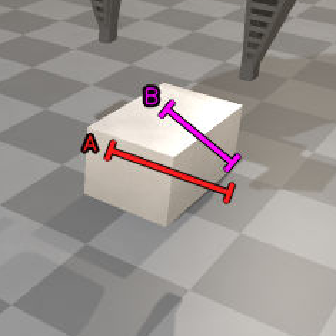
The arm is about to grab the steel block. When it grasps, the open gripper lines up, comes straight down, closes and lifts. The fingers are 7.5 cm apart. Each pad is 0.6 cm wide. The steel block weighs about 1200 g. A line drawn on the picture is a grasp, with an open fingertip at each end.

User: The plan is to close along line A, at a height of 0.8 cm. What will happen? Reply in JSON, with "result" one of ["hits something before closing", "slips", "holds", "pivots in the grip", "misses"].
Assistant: {"result": "holds"}
